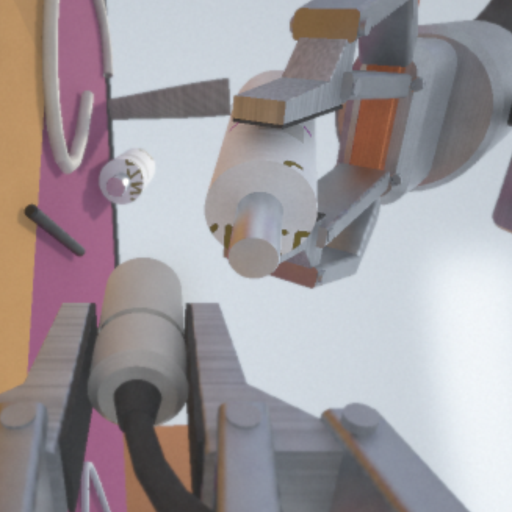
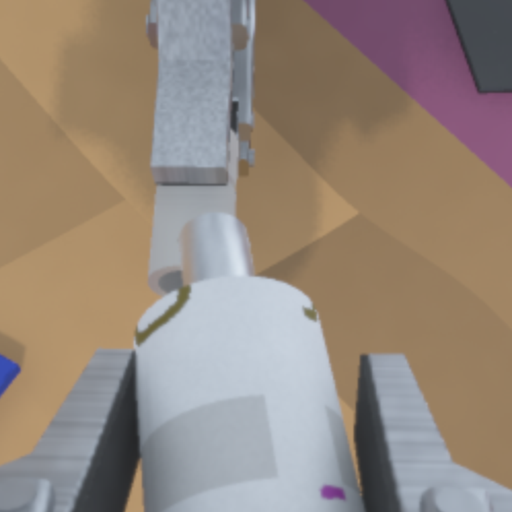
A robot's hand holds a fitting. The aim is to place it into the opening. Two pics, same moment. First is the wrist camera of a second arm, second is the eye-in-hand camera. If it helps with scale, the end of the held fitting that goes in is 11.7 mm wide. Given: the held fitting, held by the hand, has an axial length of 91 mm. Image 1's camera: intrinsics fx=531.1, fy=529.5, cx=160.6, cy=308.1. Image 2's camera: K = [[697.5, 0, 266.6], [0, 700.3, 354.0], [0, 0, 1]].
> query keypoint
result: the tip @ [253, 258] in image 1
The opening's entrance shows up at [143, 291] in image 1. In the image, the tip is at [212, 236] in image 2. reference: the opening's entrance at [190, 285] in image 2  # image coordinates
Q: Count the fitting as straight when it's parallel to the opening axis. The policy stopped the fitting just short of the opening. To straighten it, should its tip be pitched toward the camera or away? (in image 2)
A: Its tip should be pitched toward the camera.

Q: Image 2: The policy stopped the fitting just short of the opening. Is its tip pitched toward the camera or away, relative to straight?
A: Its tip is pitched away from the camera.

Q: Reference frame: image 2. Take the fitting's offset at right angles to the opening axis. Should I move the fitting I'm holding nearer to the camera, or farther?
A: I should move it farther.

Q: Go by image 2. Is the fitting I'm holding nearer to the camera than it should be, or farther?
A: It's nearer than it should be.

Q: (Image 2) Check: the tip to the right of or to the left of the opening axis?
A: right

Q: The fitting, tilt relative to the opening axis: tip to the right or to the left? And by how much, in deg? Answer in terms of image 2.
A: left, 9°
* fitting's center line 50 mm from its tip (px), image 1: [266, 162]
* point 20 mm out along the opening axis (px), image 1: [146, 254]
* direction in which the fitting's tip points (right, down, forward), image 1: [-0.21, 0.64, -0.74]
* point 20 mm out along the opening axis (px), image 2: [183, 379]
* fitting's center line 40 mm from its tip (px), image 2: [244, 452]
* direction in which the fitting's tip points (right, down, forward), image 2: [-0.15, -0.83, 0.54]
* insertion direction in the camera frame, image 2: [0.02, -0.93, 0.36]
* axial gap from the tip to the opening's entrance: 3.1 mm
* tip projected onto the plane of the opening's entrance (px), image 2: [213, 220]
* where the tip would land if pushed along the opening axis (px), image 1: [255, 264]

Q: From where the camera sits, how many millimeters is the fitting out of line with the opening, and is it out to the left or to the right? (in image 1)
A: 25.2 mm, to the right
